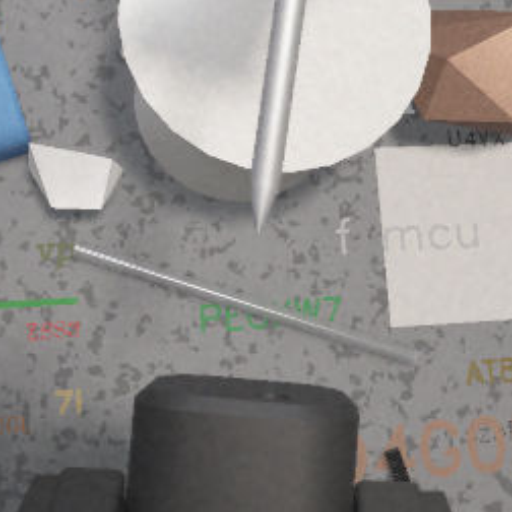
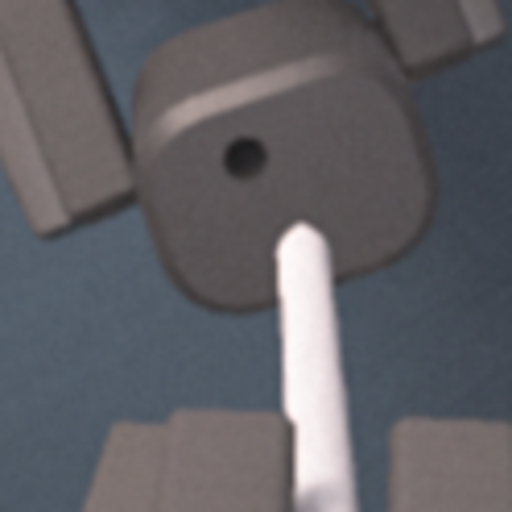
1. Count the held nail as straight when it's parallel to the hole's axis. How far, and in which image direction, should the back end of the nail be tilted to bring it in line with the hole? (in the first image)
3.6° to the left

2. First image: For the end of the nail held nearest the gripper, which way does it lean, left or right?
right

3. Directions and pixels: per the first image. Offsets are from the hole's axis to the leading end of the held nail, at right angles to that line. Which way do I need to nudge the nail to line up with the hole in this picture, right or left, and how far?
Right, 3.2 mm

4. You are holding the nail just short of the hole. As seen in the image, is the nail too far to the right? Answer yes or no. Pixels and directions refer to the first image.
No

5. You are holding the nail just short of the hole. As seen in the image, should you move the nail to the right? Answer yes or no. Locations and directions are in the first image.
Yes

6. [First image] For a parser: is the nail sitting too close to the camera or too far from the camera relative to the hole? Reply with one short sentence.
It is too far from the camera.
